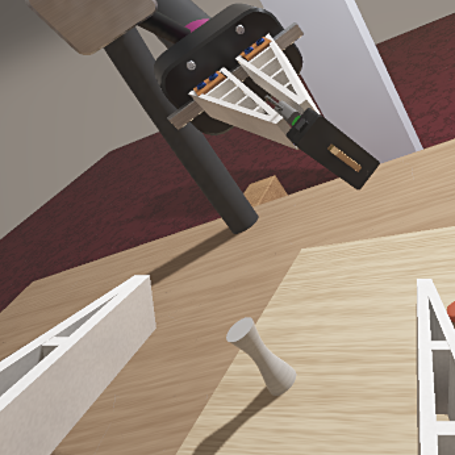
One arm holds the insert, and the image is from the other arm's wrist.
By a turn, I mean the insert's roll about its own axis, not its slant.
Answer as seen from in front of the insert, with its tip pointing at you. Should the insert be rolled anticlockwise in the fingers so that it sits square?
no

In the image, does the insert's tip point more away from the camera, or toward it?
toward

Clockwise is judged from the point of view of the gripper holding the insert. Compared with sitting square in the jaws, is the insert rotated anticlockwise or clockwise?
clockwise

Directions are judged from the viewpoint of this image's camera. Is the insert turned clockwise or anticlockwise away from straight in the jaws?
anticlockwise
